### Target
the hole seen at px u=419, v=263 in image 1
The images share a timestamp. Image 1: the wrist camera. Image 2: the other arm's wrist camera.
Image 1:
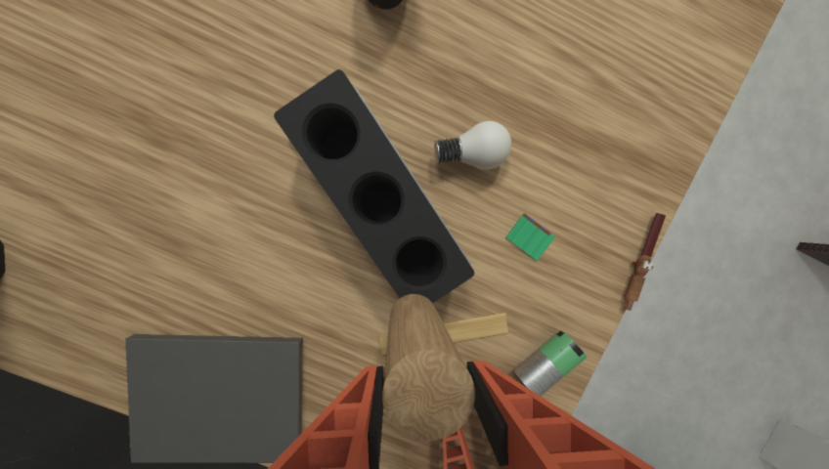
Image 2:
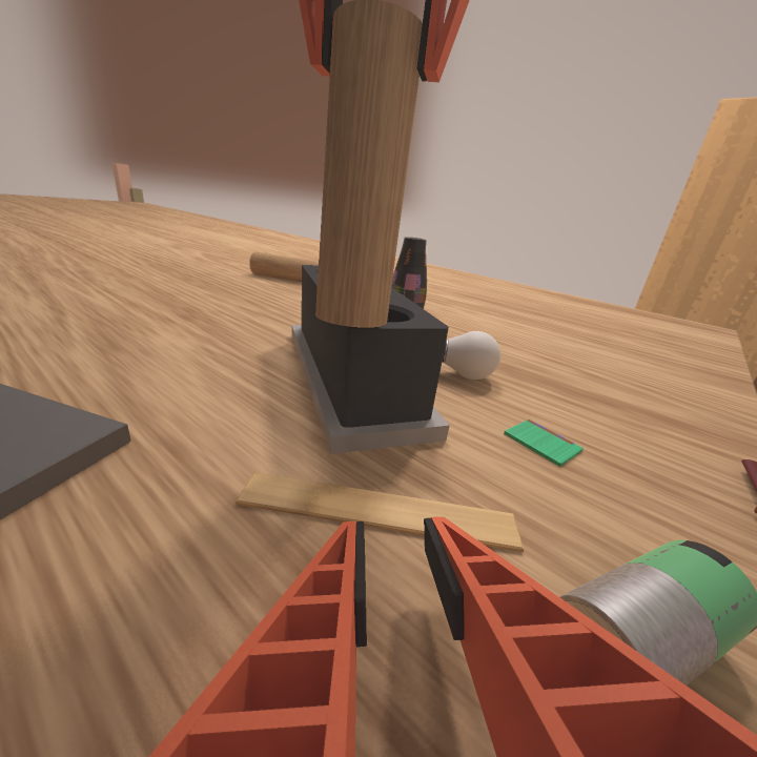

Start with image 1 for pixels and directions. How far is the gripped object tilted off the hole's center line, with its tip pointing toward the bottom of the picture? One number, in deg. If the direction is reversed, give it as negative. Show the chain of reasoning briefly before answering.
Tip at [413, 317]
50 mm back along its center line: [419, 347]
If it were straight, that would be at [419, 355]
The difference has a component of 7.9 px toward the top of the picture
At about 2.16 px/mm, that's 7.9 / 2.16 = 3.7 mm
Its back end leans asin(3.7 / 50) = 4° that way, so its tip points toward the bottom of the picture
Answer: 4

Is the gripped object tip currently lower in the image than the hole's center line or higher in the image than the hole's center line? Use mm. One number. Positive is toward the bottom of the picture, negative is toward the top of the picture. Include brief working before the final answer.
Tip at [413, 317], hole at [419, 263]
Gap along the axis ≈ 4.4 mm
Pushed straight in, it lands at [413, 315]
Its miss has a component of 51.7 px toward the bottom of the picture
Scale that way ≈ 1.6 px/mm
Offset = 51.7 / 1.6 = 32.3 mm
Answer: 32.3
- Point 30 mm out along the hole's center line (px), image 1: [424, 273]
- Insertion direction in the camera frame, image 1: [-0.05, -0.10, 0.99]
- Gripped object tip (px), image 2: [351, 318]
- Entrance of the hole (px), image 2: [380, 311]
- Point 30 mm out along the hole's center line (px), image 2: [387, 246]
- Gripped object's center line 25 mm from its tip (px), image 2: [357, 253]
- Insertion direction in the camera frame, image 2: [-0.10, 0.90, 0.43]
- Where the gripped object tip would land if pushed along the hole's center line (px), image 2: [350, 328]
